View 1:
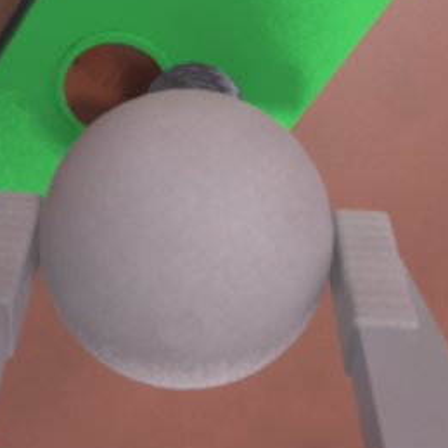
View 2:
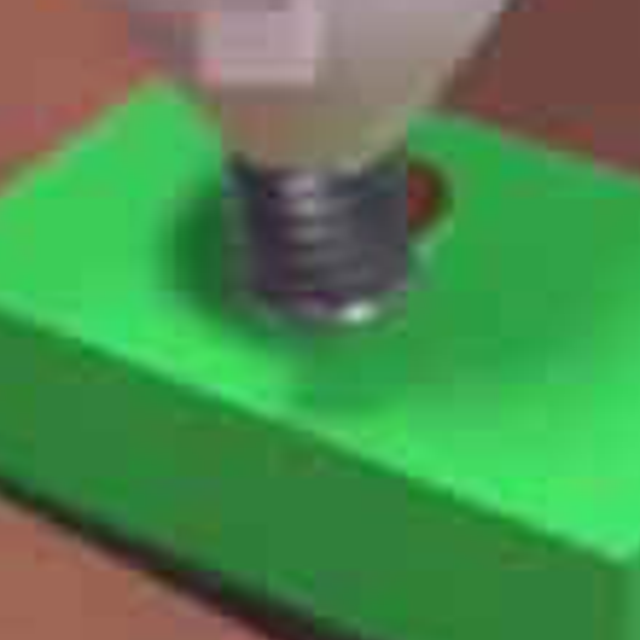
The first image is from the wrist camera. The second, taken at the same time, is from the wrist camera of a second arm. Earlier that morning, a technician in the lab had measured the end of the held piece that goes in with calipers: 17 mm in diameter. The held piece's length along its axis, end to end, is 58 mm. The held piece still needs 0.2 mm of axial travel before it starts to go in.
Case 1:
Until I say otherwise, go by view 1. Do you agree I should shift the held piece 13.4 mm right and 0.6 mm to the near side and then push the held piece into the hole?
Not yet. That move goes the wrong way. Move the held piece 13.4 mm left and 0.6 mm to the near side. Then guide it straight in.
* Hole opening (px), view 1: (115, 90)
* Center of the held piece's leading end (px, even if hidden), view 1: (193, 104)
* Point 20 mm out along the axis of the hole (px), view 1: (102, 148)
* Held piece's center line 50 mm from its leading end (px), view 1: (183, 284)
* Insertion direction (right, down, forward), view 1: [0.03, -0.41, 0.91]
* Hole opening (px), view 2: (357, 197)
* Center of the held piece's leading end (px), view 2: (323, 277)
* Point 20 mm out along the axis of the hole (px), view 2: (346, 15)
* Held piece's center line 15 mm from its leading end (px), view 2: (315, 137)
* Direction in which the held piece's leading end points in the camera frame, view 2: [0.03, 0.89, 0.45]
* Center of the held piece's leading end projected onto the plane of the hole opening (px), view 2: (323, 278)
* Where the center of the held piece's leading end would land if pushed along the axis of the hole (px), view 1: (193, 104)
